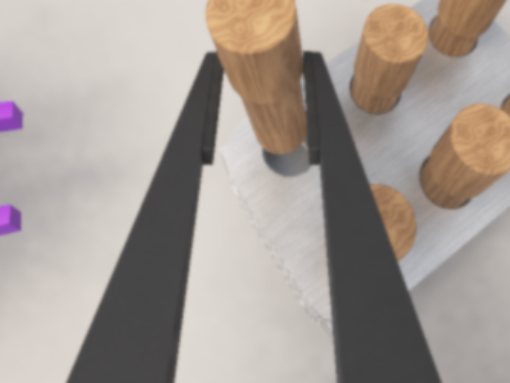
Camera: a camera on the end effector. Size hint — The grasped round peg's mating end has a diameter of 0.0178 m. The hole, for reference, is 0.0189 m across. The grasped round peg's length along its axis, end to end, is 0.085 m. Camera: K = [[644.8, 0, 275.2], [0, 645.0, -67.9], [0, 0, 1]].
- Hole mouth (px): [289, 149]
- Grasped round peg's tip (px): [280, 126]
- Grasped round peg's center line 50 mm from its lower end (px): [265, 68]
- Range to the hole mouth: 25.1 cm
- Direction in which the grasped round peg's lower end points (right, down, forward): [0.09, 0.56, 0.82]
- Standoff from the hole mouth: 27.5 mm
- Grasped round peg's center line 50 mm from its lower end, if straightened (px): [281, 70]
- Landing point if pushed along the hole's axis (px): [280, 149]
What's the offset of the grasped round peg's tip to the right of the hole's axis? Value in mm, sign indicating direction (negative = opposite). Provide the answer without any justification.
-3.4
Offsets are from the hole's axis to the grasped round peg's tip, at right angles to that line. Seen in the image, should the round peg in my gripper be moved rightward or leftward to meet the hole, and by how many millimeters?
Rightward, 3.4 mm
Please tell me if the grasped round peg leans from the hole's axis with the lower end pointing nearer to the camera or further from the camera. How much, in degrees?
0°
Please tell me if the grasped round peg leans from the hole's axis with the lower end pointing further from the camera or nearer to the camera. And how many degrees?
0°
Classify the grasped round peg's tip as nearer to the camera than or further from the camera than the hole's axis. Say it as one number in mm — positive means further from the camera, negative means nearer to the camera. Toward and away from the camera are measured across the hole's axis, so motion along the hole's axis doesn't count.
-0.3
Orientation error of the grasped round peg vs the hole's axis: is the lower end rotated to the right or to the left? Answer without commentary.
Right
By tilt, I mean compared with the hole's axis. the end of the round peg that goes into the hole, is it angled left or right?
right
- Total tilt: 5°
